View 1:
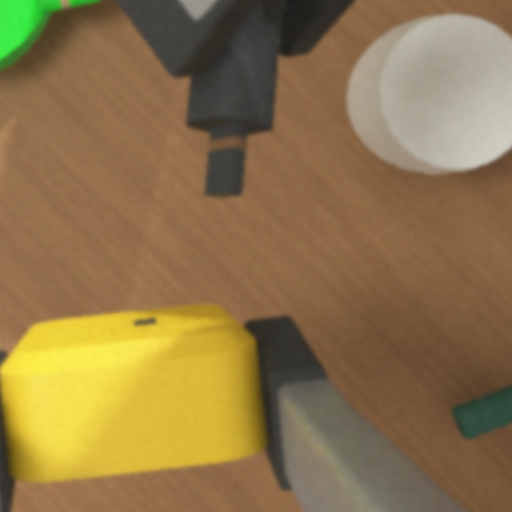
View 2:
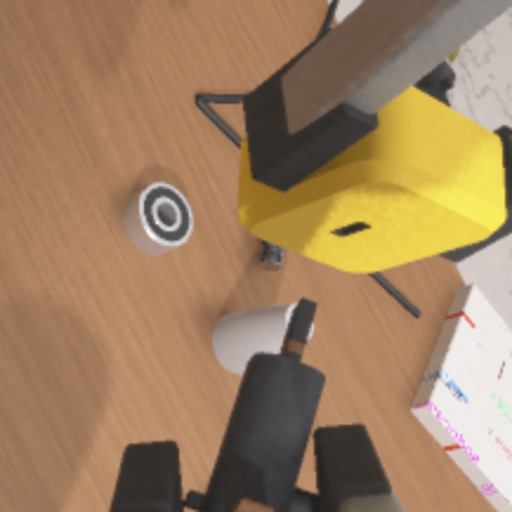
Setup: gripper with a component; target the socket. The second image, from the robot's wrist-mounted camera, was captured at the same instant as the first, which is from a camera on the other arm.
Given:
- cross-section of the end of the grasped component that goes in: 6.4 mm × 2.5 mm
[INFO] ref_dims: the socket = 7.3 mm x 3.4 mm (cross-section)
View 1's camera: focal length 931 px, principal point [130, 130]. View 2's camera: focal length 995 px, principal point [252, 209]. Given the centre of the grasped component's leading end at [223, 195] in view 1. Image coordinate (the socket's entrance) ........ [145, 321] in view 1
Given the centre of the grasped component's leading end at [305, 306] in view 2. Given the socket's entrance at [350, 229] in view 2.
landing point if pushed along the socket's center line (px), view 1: [237, 314]
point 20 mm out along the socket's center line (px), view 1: [130, 188]
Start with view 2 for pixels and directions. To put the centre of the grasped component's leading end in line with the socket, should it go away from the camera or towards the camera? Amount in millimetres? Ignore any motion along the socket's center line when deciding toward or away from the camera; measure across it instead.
away, 12.1 mm
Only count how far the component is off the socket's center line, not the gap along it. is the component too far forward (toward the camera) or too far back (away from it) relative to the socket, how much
too far forward, 12.1 mm
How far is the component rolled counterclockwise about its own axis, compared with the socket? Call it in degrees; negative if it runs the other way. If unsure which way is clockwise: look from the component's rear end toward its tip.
31
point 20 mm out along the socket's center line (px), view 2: [349, 346]
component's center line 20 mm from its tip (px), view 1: [234, 65]
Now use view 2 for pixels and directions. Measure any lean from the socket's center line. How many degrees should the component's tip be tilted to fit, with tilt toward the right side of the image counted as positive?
-14°
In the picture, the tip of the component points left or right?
right
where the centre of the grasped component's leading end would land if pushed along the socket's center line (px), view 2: [308, 198]
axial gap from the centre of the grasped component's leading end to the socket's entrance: 17.4 mm
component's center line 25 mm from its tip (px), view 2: [256, 469]
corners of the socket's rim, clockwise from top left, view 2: [327, 231], [360, 220], [374, 226], [341, 237]
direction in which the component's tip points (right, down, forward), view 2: [0.29, -0.86, 0.42]
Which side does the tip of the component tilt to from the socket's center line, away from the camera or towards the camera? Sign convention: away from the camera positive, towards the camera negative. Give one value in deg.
4
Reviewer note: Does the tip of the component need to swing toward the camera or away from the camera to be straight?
The tip needs to swing 4° toward the camera.
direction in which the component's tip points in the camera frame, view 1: [-0.10, 0.97, -0.20]
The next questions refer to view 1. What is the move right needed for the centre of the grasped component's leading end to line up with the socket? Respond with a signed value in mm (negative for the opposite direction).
-13.6
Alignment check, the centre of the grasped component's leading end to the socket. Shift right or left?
left
